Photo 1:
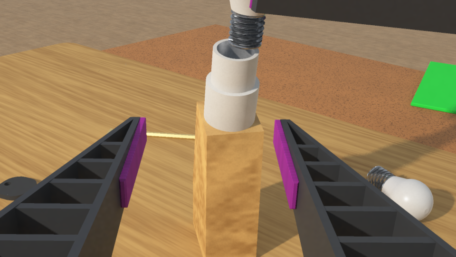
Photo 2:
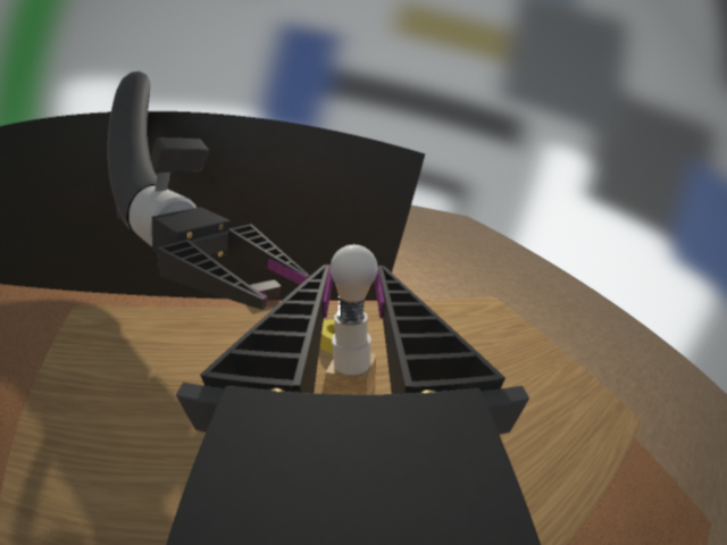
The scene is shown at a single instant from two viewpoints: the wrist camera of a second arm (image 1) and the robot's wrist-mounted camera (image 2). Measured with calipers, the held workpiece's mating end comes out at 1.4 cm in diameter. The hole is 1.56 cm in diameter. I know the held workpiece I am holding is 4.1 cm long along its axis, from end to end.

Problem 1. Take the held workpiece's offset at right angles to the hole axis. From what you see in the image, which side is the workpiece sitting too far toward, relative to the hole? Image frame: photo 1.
The right
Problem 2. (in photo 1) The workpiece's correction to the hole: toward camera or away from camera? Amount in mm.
Toward camera, 2.0 mm.
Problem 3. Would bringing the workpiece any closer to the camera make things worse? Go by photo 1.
No
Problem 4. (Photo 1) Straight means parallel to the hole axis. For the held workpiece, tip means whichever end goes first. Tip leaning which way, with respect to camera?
Toward the camera.
